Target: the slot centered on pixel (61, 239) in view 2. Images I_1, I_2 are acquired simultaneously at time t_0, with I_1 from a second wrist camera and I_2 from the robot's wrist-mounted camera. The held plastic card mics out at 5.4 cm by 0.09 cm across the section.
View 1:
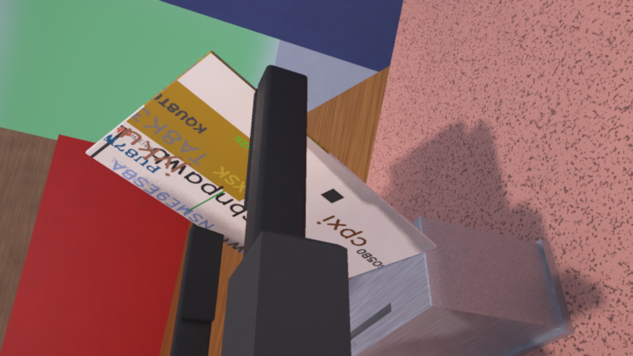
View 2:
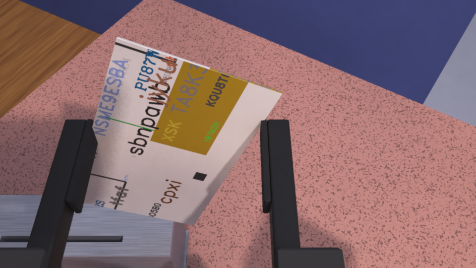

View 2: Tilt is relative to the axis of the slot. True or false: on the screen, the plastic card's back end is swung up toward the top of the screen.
True
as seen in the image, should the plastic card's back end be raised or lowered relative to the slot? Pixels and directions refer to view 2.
it should be lowered.
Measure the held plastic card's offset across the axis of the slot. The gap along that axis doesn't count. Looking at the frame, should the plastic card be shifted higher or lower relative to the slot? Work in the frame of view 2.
Lower
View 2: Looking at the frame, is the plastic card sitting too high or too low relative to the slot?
Too high
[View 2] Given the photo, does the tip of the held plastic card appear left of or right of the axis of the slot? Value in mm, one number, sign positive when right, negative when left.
36
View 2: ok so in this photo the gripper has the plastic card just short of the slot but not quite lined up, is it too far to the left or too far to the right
too far to the right
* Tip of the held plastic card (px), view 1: [364, 271]
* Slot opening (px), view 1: [353, 333]
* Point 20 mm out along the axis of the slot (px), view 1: [303, 326]
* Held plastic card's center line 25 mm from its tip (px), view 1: [311, 233]
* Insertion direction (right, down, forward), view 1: [0.92, 0.23, 0.32]
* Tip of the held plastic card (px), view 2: [135, 212]
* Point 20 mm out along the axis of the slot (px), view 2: [44, 221]
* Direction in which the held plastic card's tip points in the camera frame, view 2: [-0.41, 0.65, 0.65]
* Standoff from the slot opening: 14 mm
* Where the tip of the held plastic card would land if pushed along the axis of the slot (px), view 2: [141, 225]
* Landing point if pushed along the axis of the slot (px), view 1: [401, 278]
